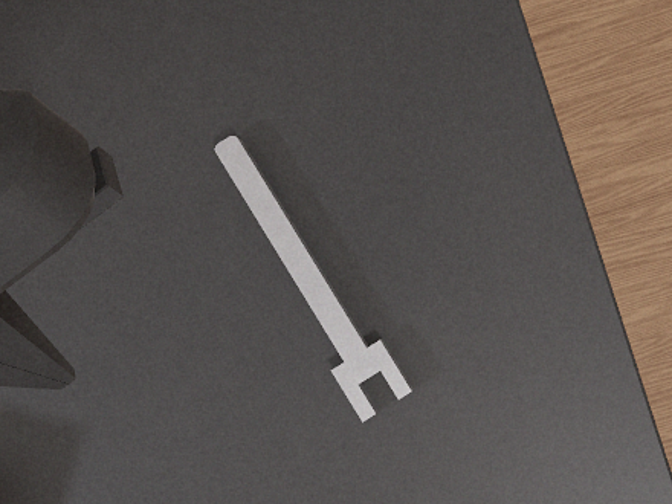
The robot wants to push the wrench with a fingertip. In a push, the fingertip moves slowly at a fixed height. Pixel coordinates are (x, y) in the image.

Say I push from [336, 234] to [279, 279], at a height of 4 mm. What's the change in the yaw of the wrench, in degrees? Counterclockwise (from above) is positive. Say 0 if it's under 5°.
19
